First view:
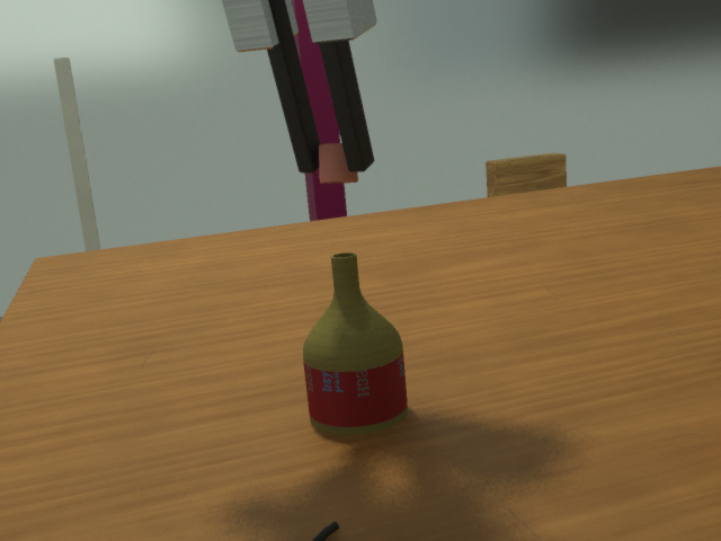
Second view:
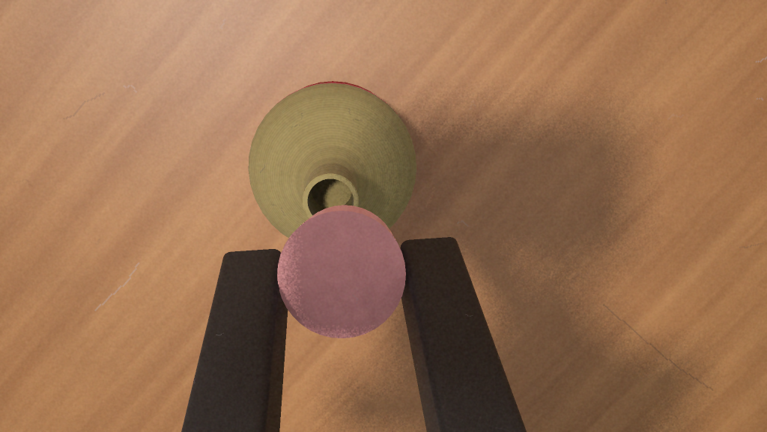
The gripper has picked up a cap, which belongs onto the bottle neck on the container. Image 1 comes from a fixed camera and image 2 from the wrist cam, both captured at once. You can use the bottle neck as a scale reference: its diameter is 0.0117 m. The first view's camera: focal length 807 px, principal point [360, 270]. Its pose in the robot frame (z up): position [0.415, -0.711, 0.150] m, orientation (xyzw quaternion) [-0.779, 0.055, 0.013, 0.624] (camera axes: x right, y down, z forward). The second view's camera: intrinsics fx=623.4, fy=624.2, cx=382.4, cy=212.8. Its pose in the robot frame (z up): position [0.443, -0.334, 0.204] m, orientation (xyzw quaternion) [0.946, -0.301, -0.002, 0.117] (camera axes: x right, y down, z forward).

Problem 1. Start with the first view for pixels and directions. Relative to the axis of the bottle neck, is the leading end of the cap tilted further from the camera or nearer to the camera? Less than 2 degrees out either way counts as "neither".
nearer
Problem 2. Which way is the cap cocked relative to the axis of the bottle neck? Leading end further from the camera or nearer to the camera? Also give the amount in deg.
nearer, 9 degrees
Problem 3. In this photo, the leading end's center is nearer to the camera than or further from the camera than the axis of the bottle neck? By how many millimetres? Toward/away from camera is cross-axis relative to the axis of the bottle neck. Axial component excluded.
nearer, 3.3 mm
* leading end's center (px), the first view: [338, 182]
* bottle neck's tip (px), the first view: [343, 255]
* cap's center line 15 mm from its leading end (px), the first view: [337, 148]
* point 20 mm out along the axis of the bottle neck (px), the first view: [339, 211]
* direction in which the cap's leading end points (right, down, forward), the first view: [0.03, 1.00, 0.07]
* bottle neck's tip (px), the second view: [330, 201]
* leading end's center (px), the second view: [344, 258]
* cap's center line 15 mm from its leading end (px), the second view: [342, 273]
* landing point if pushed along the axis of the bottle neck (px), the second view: [343, 211]
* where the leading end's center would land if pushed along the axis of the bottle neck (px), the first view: [346, 256]
